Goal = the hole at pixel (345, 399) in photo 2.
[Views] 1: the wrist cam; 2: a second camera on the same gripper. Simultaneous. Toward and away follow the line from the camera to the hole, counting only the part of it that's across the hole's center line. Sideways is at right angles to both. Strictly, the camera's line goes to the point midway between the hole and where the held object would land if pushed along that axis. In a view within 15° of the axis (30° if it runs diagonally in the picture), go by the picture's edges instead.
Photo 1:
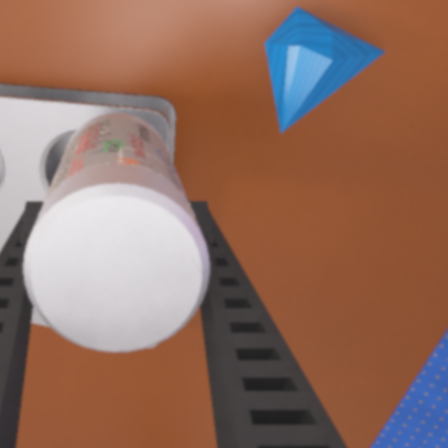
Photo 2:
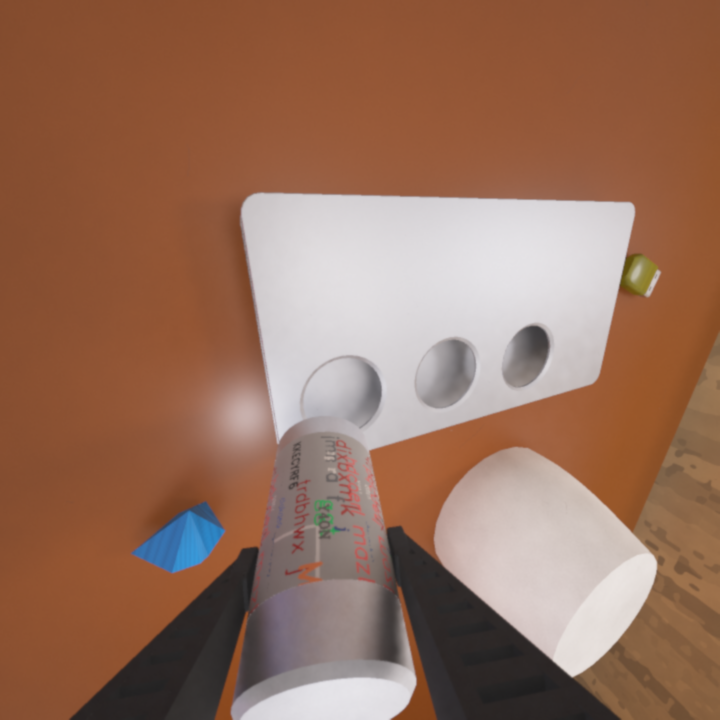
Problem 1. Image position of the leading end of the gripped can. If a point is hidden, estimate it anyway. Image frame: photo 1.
[116, 163]
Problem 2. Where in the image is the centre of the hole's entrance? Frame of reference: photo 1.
[87, 178]
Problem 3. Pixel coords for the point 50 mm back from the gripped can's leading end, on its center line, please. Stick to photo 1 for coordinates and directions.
[116, 216]
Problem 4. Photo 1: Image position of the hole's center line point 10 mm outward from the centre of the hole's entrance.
[80, 189]
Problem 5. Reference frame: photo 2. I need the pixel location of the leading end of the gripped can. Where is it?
[323, 448]
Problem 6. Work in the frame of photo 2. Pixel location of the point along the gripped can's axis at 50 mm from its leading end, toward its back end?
[325, 563]
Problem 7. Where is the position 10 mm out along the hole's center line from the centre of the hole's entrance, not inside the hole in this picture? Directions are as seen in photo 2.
[352, 407]
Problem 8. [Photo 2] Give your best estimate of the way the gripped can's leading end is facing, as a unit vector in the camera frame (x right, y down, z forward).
[-0.12, -0.45, 0.88]
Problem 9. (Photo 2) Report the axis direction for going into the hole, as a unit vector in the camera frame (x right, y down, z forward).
[-0.37, -0.28, 0.89]
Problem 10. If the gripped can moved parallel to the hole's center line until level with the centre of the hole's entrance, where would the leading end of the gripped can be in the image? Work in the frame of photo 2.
[316, 434]
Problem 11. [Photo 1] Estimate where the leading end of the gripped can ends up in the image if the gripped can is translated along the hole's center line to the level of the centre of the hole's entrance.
[124, 149]
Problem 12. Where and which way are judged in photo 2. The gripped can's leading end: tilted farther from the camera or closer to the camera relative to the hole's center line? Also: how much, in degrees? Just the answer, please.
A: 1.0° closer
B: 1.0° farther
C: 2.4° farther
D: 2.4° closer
D
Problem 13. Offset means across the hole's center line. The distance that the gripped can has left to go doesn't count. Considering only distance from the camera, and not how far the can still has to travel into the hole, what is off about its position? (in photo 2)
It is too far from the camera
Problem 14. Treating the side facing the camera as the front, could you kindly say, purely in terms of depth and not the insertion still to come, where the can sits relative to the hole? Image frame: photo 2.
Behind it
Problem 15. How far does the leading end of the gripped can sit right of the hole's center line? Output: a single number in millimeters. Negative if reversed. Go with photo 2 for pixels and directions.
-21.8
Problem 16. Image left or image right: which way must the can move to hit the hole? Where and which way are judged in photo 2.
Image right
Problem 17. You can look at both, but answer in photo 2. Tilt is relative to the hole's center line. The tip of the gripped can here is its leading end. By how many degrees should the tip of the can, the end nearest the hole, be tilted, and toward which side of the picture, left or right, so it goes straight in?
17.5° to the left
